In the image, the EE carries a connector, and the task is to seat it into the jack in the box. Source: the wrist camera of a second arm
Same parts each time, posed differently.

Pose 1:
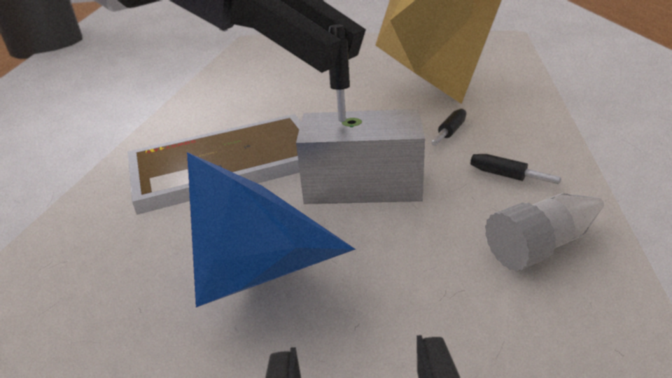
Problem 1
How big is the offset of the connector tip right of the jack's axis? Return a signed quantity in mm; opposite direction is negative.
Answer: -4.9
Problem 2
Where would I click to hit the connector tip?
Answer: [342, 121]

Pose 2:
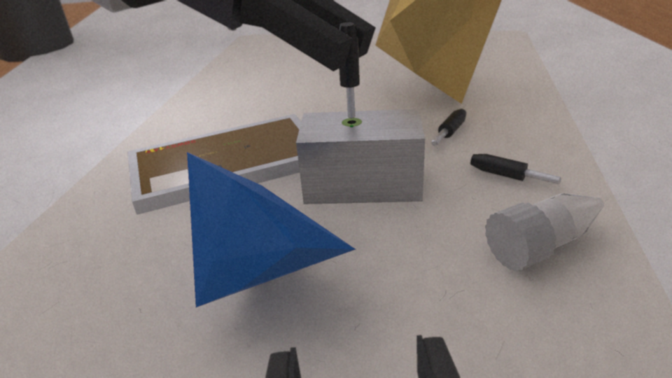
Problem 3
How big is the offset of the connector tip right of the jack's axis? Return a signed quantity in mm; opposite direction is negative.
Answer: 0.0
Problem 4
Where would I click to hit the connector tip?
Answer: [351, 117]

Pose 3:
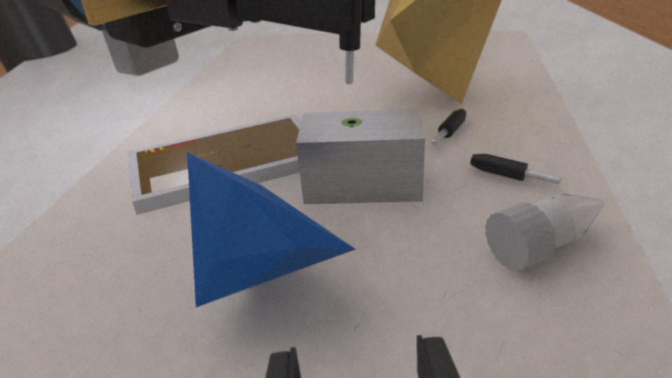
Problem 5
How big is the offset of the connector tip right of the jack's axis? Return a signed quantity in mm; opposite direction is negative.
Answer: -0.4
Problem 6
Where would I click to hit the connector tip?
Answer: [349, 83]

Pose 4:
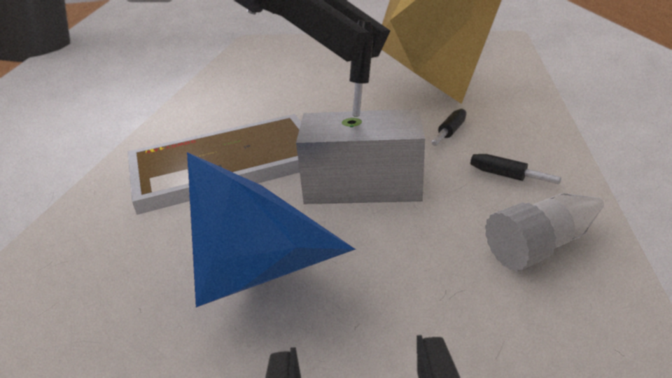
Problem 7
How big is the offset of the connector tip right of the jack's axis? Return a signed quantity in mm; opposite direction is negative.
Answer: 2.2
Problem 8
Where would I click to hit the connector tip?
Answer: [355, 116]

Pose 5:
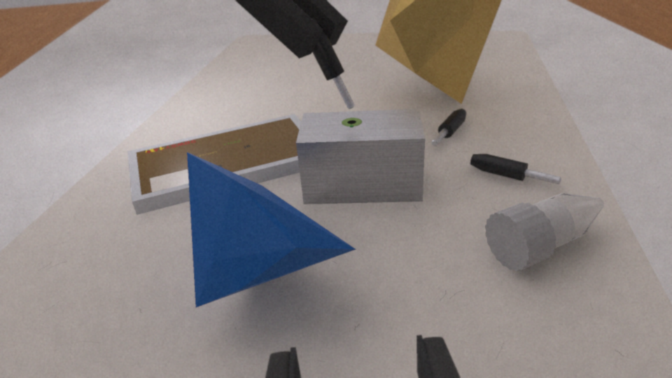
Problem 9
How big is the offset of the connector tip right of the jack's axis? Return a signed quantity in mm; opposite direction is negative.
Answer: 0.3
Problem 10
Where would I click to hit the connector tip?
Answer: [351, 107]

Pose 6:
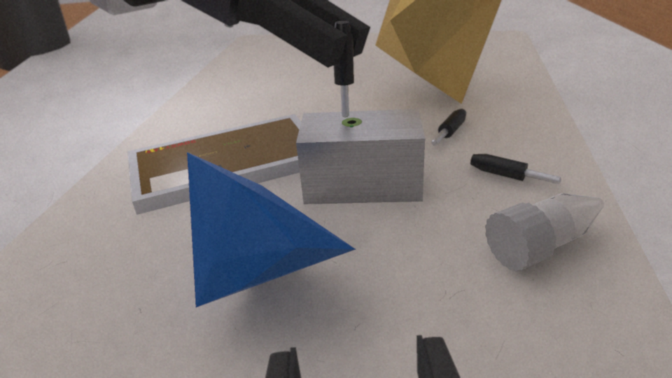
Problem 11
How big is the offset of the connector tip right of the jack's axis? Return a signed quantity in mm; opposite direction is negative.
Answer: -3.1
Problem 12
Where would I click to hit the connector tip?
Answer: [345, 116]

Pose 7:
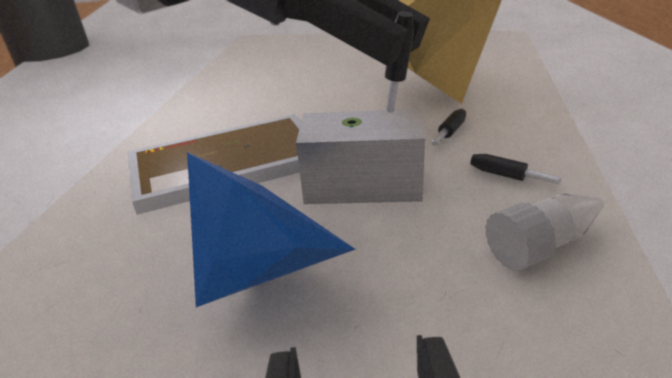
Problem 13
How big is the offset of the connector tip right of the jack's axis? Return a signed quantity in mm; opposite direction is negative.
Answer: 19.1
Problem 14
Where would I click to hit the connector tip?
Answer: [389, 111]
